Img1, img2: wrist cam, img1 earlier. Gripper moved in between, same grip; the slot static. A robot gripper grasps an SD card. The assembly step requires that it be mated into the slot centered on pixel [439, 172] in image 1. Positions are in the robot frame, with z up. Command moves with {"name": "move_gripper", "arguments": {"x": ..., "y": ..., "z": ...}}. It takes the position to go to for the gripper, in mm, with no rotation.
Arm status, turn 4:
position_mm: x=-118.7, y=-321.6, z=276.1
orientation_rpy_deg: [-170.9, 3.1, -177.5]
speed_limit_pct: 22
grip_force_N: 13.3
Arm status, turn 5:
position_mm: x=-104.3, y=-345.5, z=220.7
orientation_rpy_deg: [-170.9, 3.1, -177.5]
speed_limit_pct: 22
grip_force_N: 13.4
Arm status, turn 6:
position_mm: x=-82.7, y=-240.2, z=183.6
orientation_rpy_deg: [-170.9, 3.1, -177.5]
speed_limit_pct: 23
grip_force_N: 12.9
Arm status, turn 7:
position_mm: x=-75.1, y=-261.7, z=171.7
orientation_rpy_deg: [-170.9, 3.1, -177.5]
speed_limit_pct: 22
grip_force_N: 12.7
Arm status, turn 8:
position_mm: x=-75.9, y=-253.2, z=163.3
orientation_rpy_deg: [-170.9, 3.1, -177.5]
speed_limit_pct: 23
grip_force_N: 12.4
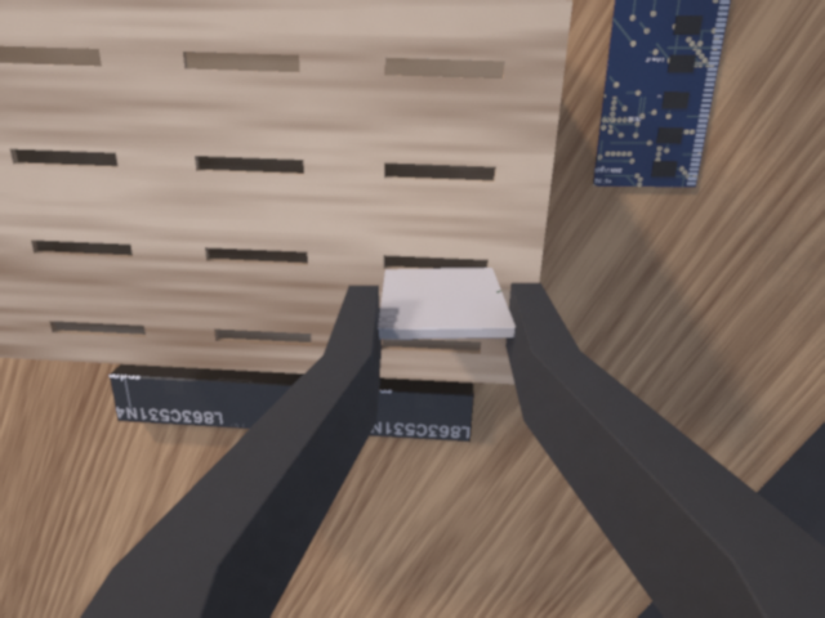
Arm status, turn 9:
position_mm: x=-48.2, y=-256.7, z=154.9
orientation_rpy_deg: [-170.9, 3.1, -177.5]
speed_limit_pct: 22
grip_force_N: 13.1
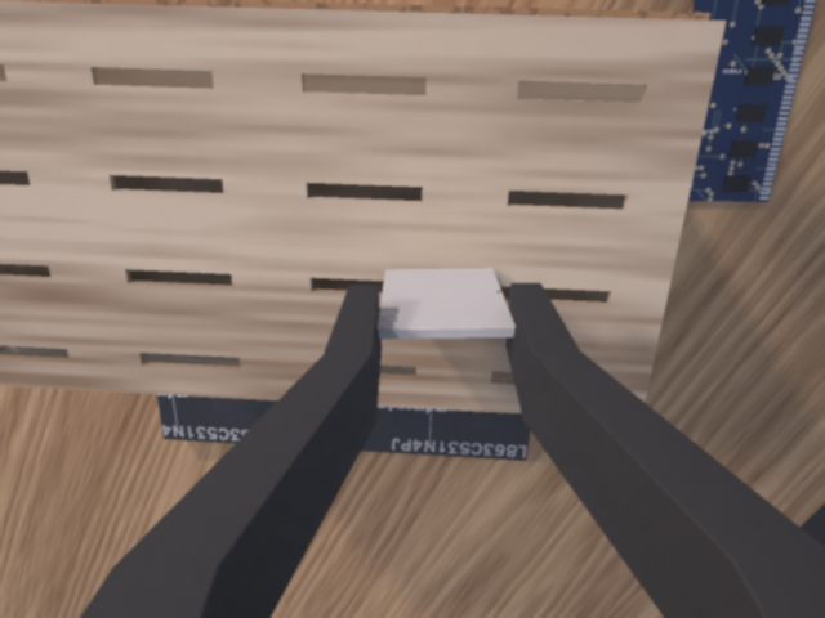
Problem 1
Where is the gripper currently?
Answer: x=-48.2, y=-256.7, z=154.9
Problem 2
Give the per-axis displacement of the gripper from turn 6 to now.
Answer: x=34.5, y=-16.5, z=-28.7
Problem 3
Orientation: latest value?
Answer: [-170.9, 3.1, -177.5]
